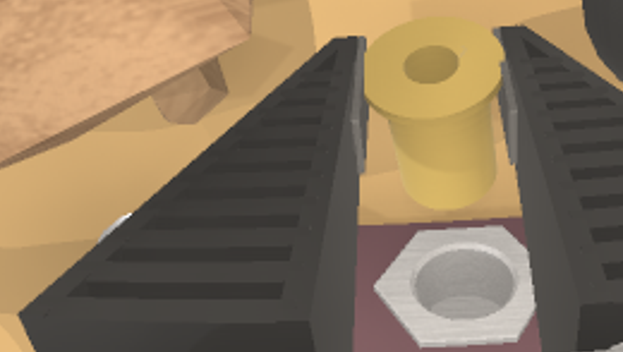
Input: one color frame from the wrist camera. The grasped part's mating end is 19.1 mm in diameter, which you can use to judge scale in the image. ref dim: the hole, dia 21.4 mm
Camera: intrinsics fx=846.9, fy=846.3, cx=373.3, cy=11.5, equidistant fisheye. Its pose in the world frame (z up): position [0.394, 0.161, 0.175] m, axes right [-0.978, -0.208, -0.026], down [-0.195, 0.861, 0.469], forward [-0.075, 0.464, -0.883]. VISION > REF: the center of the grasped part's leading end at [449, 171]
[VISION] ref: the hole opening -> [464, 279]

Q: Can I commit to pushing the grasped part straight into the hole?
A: No. Tilt the grasped part's back end 4° to the right and 11° away from the viewer, pivoting on its tip. Move the grasped part 2.4 mm to the right and 3.3 mm toward the viewer. Then push it straight in.

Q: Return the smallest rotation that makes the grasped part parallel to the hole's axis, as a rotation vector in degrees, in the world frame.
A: [11, 3, -5]

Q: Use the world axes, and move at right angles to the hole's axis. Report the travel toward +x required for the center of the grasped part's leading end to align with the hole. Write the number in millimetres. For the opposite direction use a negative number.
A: -2.2

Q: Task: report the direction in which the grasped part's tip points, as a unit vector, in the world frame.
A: [-0.36, 0.91, -0.20]

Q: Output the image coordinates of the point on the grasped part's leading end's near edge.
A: [451, 209]

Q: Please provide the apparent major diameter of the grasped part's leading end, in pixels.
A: 96 px

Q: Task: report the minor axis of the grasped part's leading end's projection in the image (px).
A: 73 px

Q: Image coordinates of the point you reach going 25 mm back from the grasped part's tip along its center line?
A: [434, 82]

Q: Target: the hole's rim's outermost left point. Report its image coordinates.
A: [414, 281]

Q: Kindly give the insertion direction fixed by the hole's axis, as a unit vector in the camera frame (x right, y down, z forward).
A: [0.08, 0.88, 0.47]

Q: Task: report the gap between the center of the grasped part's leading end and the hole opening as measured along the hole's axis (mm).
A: 27.8 mm

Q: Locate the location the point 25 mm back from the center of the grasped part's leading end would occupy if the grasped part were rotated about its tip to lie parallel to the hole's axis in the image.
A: [444, 64]

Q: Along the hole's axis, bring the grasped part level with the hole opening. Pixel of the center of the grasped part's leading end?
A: [452, 269]
